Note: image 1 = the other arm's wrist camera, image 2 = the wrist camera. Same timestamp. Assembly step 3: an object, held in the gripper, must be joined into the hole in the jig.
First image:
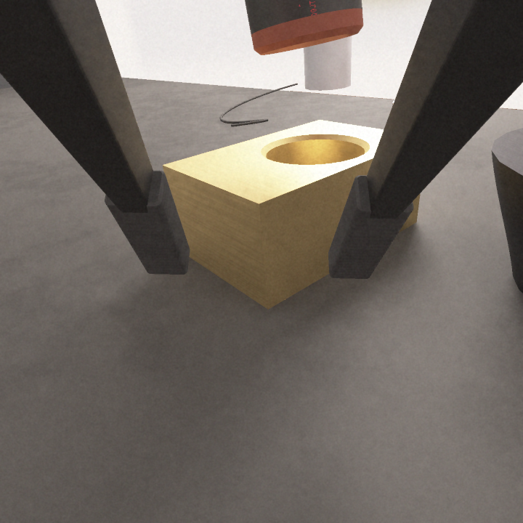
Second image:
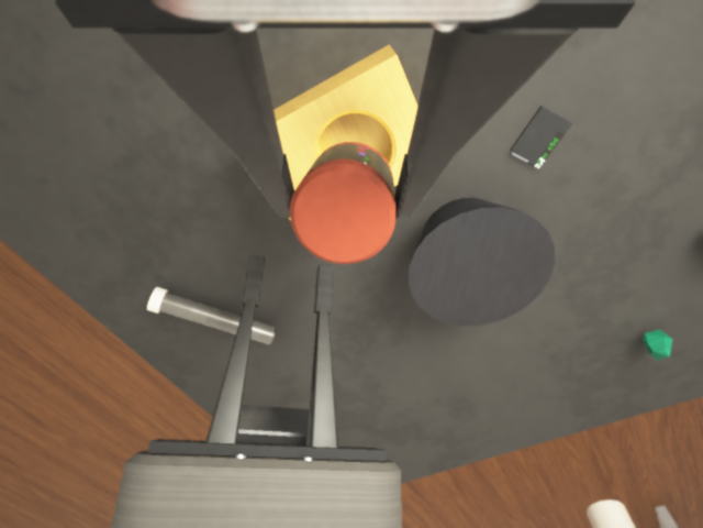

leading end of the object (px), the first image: (308,44)
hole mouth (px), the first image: (314,147)
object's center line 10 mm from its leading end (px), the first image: (304,13)
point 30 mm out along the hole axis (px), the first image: (313,69)
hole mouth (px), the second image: (355,152)
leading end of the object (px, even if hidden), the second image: (351,184)
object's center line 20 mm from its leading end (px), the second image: (347,197)
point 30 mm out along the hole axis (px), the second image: (356,173)
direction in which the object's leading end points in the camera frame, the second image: [0.09, -0.44, 0.90]
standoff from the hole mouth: 38.5 mm
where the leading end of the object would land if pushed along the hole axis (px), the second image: (350,155)
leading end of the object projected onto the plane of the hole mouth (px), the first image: (310,149)
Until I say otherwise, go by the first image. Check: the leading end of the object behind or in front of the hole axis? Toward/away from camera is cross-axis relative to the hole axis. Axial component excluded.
in front
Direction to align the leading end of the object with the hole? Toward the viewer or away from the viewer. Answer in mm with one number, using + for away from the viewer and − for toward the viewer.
2.4
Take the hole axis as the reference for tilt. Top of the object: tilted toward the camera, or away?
Away
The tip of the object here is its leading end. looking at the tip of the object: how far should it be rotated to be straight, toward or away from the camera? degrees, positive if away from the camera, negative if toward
+6°
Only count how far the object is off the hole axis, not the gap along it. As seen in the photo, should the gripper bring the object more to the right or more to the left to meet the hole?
It should bring it more to the right.
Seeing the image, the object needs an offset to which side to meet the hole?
The right
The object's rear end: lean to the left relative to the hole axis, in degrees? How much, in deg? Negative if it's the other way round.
7
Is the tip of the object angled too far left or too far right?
Too far right
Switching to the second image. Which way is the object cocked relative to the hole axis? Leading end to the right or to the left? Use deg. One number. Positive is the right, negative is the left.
5
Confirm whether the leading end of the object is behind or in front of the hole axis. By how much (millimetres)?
behind, 1.6 mm
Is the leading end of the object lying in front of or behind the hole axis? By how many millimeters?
behind, 1.6 mm
